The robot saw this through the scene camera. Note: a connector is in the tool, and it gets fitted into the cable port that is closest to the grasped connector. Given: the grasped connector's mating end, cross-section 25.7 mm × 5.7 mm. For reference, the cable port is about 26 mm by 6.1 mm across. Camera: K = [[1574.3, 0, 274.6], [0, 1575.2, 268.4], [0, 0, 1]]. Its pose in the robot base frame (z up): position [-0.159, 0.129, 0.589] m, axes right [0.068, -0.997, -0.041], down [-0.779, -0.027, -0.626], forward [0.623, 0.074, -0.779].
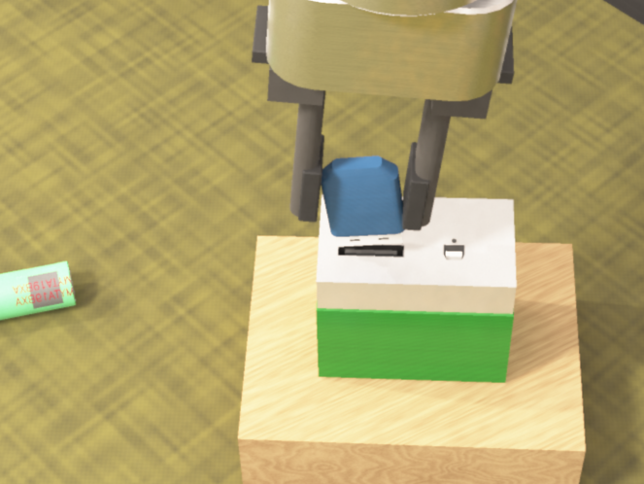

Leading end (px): (370,239)
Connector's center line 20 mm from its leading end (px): (364,206)
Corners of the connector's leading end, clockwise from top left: (338,235), (403,232), (402,243), (337,246)
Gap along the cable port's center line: 7.8 mm
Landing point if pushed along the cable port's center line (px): (370,252)
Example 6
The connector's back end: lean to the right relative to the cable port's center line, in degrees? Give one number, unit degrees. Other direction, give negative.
-7
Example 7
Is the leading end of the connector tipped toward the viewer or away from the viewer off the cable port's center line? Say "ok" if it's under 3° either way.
ok
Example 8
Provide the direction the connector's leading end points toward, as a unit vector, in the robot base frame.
[0.00, -0.12, -0.99]
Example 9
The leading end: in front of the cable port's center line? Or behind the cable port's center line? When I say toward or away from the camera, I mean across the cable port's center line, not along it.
In front
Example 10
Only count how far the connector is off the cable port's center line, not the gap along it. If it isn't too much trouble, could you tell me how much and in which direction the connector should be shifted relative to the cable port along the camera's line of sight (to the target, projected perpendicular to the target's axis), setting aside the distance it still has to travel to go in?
1.0 mm away from the camera
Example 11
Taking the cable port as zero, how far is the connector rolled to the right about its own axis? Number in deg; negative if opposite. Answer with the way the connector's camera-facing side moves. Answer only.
0
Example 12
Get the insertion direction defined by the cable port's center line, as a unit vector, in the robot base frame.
[0.00, 0.00, -1.00]
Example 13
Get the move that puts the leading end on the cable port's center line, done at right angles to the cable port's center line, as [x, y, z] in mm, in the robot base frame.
[1.0, -0.2, 0.0]
